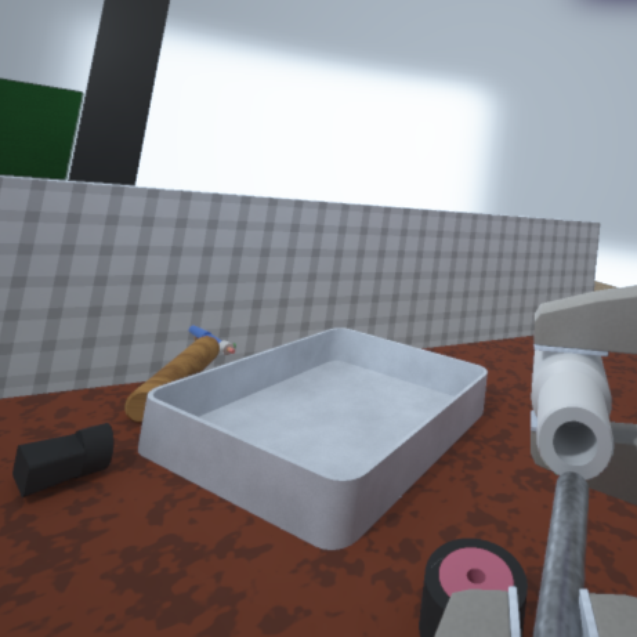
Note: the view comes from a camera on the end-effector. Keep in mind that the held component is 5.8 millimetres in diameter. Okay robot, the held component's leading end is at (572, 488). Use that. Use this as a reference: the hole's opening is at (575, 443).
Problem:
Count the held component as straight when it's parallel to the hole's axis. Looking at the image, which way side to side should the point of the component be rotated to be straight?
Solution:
Left
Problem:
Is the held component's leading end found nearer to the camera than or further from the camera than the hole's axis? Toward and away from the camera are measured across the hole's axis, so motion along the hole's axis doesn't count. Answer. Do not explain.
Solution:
Further
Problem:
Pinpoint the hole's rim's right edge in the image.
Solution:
(597, 443)
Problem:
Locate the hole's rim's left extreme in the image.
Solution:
(552, 443)
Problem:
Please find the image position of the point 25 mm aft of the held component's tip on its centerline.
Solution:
(559, 616)
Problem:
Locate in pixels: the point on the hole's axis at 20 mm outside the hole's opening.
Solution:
(582, 528)
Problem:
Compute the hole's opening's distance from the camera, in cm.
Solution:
10.4 cm
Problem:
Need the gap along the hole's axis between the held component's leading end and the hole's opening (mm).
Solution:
1 mm
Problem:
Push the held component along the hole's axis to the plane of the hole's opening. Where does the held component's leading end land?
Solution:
(572, 485)
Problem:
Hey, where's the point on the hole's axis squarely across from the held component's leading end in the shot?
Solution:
(575, 446)
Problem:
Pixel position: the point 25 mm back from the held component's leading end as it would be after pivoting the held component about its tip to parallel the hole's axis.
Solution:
(582, 623)
